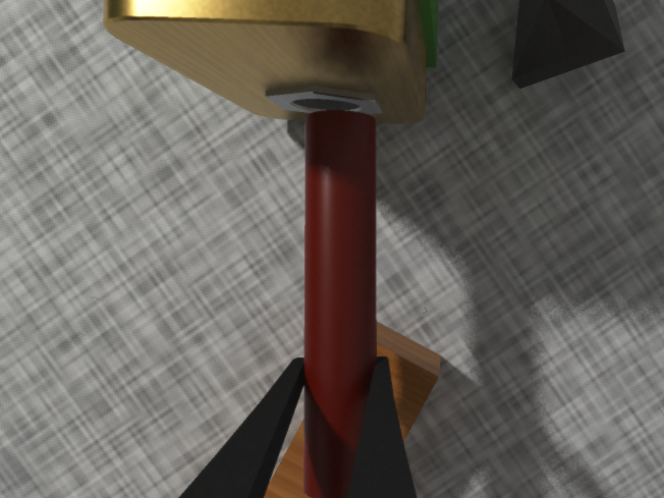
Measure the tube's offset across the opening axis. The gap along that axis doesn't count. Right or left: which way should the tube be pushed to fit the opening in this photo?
It should be pushed to the left.
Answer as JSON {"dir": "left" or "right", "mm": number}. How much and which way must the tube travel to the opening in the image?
{"dir": "left", "mm": 4}
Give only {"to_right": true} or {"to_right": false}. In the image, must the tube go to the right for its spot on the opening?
{"to_right": false}
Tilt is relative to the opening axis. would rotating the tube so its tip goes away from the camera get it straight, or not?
no
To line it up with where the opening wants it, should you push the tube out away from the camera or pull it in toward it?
Push out
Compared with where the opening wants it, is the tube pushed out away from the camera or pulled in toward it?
Pulled in
